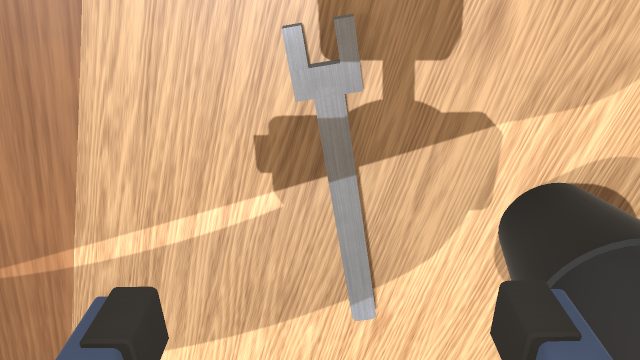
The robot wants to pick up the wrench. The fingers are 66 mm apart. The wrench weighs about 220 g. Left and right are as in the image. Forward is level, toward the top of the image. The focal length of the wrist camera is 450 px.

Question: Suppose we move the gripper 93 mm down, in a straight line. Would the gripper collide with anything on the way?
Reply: No.
